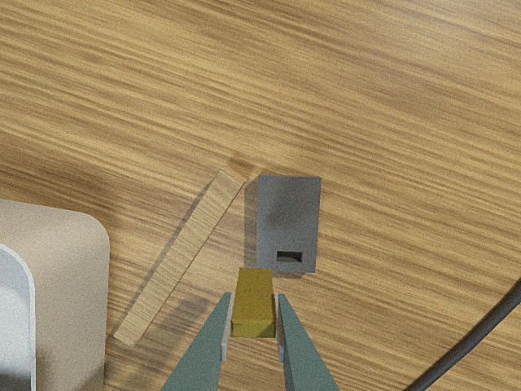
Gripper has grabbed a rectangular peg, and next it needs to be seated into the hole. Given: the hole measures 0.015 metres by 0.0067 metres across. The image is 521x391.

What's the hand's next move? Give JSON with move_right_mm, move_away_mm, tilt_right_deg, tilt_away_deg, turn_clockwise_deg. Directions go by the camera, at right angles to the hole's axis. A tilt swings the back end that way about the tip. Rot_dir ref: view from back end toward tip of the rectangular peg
{"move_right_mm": 18.1, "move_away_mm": 6.8, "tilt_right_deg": -4, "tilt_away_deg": 0, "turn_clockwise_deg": 0}
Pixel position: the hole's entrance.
[289, 257]
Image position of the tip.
[255, 273]
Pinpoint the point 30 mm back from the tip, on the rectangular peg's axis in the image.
[253, 314]
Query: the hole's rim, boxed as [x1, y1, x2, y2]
[276, 251, 301, 263]
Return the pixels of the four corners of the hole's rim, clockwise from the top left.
[277, 251], [301, 252], [301, 263], [276, 261]
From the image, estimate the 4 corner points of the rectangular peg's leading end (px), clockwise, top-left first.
[241, 268], [269, 269], [268, 278], [241, 278]
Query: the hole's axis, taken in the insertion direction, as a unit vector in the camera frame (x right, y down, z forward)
[0.06, -0.17, 0.98]
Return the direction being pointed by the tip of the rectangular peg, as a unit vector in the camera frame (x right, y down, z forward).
[-0.01, -0.17, 0.99]
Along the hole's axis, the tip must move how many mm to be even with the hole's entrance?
35 mm
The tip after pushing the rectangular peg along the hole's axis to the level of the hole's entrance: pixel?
[259, 246]
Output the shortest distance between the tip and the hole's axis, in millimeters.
19 mm
